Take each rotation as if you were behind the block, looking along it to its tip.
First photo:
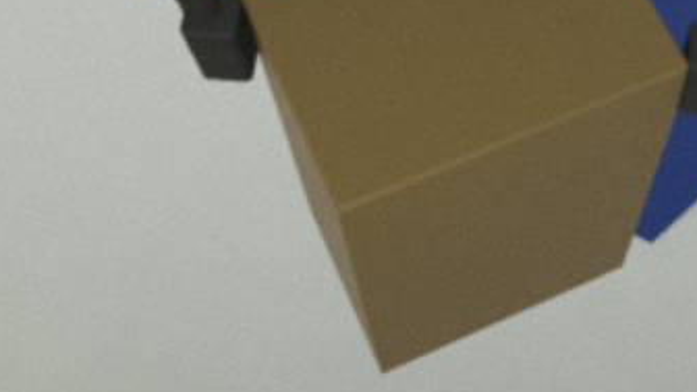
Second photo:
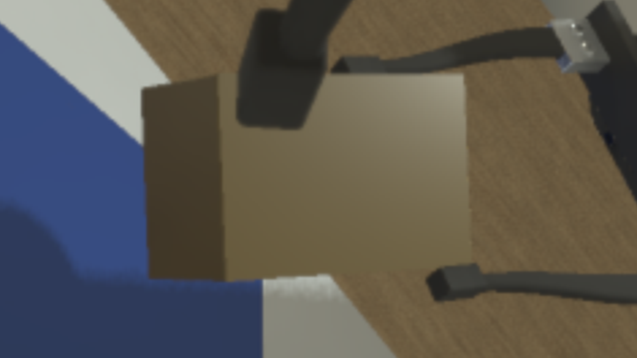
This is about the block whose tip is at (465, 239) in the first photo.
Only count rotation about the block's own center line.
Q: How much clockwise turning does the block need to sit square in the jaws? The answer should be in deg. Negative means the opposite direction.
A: 30
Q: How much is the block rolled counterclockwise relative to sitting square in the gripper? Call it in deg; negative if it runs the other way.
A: 30
